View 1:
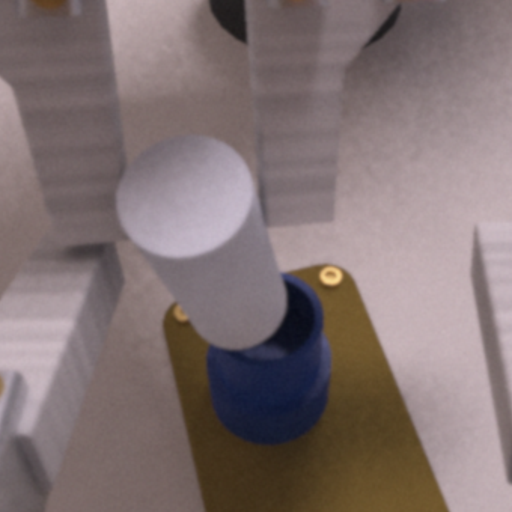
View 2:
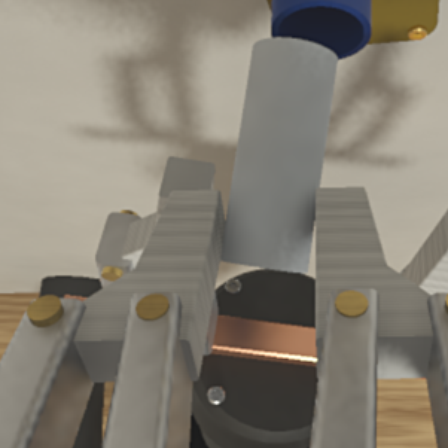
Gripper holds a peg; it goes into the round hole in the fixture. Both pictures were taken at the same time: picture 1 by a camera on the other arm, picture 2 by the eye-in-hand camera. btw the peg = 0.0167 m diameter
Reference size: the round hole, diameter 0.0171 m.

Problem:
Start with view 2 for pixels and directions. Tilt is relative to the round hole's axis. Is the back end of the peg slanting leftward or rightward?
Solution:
It slants leftward.
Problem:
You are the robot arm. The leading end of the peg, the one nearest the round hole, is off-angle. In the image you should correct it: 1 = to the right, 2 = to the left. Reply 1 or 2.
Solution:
2
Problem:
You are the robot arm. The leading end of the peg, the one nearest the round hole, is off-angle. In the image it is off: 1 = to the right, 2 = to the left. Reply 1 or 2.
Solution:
1
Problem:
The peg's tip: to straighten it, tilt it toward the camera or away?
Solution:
Away, by 14°.
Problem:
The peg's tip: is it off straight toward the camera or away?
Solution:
Toward, by 14°.
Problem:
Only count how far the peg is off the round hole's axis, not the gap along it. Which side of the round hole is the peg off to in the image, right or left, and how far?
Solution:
Left, 5 mm
